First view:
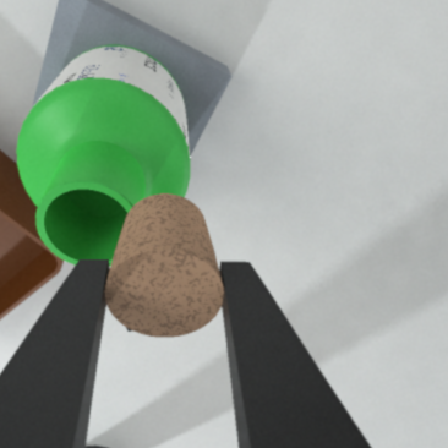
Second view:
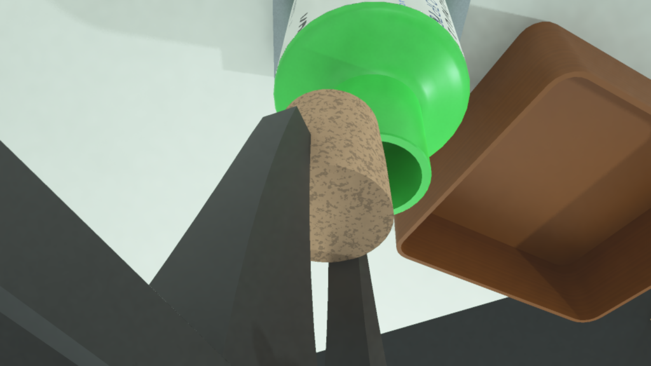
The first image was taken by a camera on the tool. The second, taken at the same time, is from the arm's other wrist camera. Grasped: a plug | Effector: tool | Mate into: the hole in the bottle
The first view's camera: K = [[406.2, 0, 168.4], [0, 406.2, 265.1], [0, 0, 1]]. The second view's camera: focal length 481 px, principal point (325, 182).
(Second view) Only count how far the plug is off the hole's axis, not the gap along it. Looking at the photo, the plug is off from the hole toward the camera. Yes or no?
Yes
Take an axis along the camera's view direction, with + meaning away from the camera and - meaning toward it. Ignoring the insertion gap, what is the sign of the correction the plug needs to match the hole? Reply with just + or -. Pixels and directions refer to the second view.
+
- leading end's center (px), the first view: (165, 230)
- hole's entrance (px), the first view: (88, 228)
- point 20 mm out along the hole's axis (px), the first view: (77, 269)
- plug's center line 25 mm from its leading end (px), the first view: (164, 287)
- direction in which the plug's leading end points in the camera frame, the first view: [0.00, -0.62, 0.78]
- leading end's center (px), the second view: (329, 131)
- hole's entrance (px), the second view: (372, 179)
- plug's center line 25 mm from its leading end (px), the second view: (323, 204)
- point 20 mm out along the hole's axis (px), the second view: (374, 232)
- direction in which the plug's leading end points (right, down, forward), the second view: [0.05, -0.68, 0.74]
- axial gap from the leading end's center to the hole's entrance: 6.3 mm
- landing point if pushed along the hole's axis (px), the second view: (330, 116)
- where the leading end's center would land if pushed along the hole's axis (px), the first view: (165, 218)
